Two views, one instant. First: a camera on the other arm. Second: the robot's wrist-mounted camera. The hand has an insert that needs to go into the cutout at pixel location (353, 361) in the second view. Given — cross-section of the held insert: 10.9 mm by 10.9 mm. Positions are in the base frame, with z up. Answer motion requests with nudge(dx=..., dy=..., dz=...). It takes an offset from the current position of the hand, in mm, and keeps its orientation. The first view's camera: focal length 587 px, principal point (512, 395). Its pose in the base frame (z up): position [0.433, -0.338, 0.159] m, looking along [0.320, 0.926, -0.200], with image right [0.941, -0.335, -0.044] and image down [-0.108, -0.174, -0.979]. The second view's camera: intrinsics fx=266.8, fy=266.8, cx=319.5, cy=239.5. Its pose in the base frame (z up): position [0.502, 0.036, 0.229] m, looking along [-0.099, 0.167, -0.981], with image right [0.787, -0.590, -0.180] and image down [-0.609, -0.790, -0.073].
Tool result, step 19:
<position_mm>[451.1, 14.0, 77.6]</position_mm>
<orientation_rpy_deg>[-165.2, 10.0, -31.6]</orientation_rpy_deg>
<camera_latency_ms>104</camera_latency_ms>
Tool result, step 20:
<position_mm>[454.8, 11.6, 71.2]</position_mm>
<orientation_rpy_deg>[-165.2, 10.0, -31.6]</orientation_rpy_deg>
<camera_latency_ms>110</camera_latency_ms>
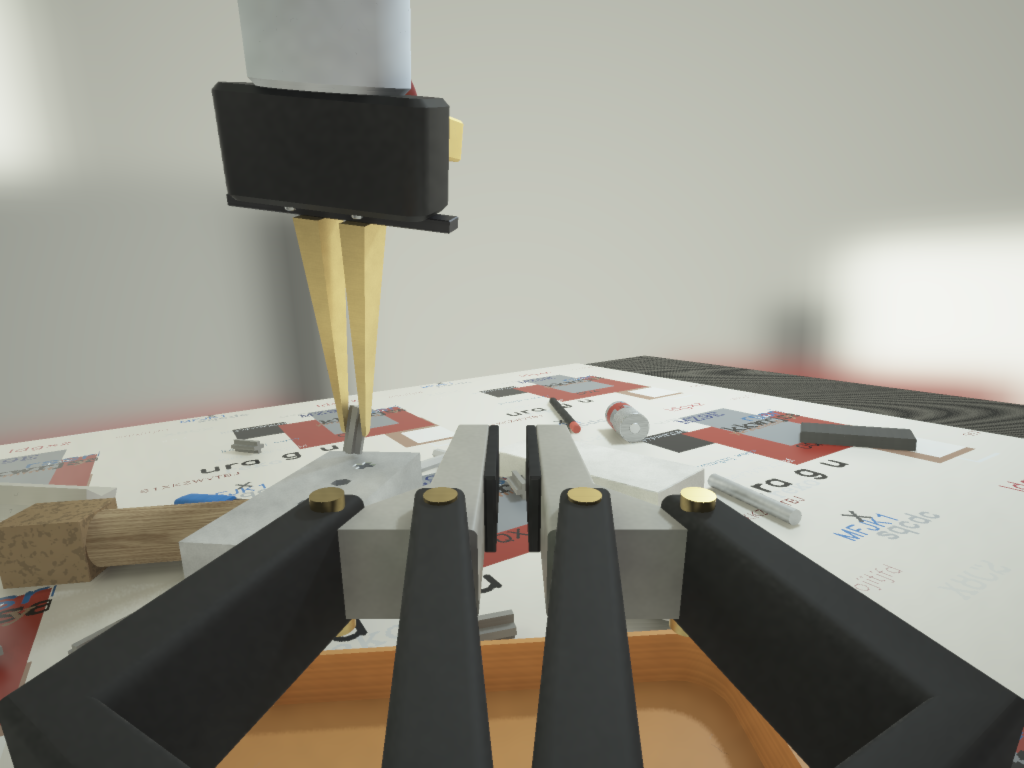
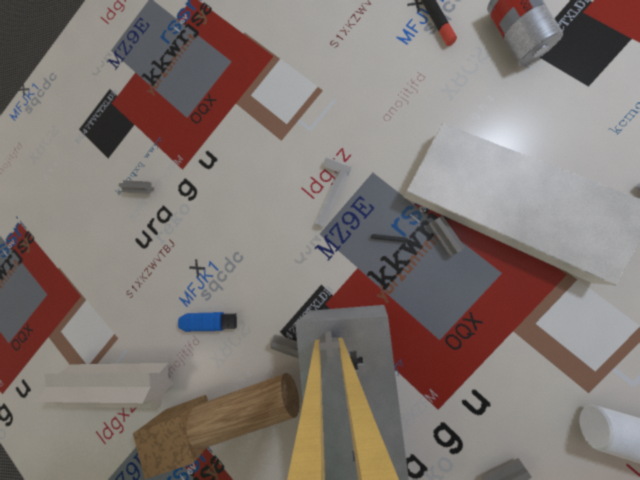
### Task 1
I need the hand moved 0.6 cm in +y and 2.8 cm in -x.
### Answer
nudge(dx=-28.0, dy=6.0, dz=0.0)
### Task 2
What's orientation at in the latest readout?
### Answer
[-165.2, 10.0, -31.6]
